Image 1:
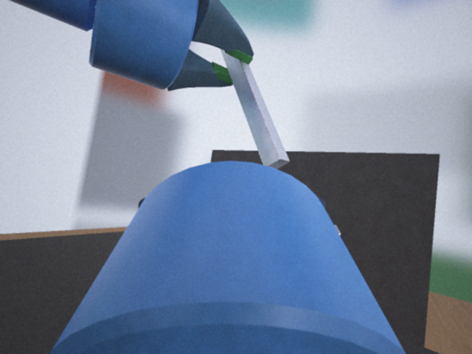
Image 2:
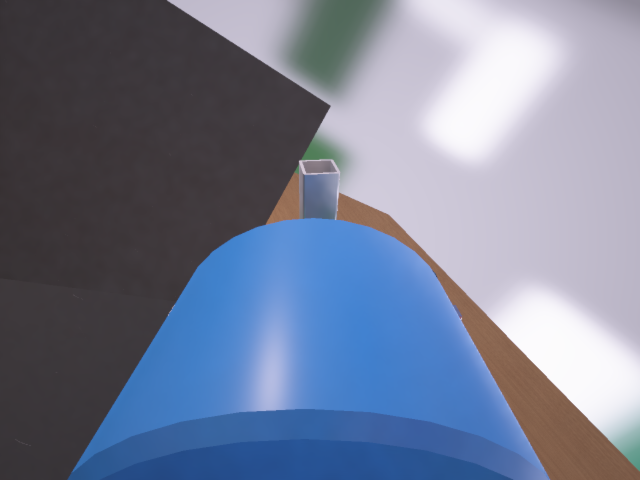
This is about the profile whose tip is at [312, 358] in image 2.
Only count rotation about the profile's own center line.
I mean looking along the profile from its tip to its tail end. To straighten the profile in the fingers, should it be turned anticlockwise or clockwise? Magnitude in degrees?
11° anticlockwise
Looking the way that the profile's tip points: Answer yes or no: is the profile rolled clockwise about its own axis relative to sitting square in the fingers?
No
